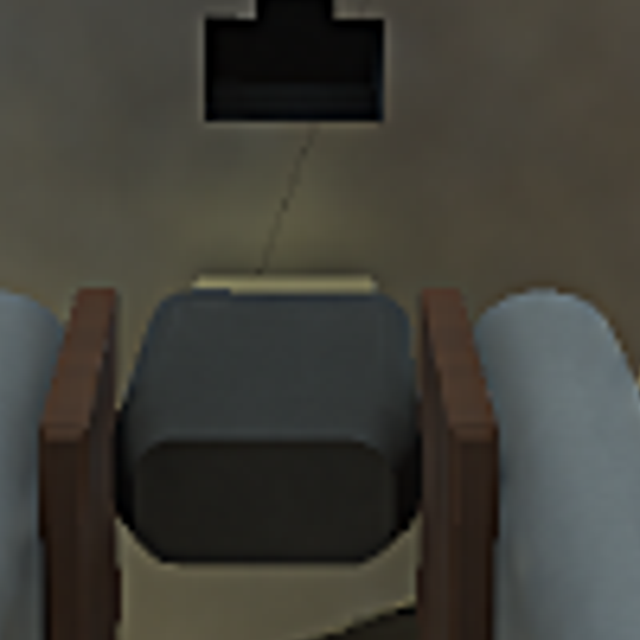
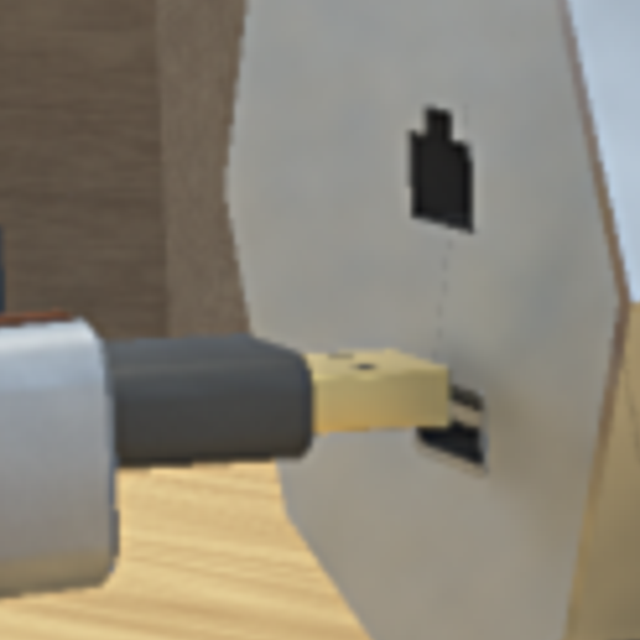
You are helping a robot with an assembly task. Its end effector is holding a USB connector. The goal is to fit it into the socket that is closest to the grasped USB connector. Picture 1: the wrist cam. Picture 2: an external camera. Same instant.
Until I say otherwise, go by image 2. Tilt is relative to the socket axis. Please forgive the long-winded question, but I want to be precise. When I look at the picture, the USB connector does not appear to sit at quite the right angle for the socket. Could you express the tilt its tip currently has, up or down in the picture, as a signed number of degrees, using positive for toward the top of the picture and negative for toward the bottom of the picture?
-3°
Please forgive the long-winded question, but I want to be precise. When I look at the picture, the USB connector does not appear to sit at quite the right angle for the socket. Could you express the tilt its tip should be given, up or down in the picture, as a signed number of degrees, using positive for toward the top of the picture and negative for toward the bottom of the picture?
+3°
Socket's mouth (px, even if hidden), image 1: (289, 347)
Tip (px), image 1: (284, 310)
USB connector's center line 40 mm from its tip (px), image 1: (265, 477)
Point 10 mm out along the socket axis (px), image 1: (290, 390)
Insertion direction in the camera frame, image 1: [0.00, -0.14, 0.99]
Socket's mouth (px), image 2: (449, 424)
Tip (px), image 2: (421, 386)
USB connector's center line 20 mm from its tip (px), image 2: (181, 401)
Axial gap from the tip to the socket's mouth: 2 mm
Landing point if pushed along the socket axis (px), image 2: (445, 384)
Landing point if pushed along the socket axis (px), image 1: (284, 302)
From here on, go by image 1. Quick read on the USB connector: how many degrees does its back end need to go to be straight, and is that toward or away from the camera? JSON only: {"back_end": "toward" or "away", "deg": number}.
{"back_end": "away", "deg": 2}
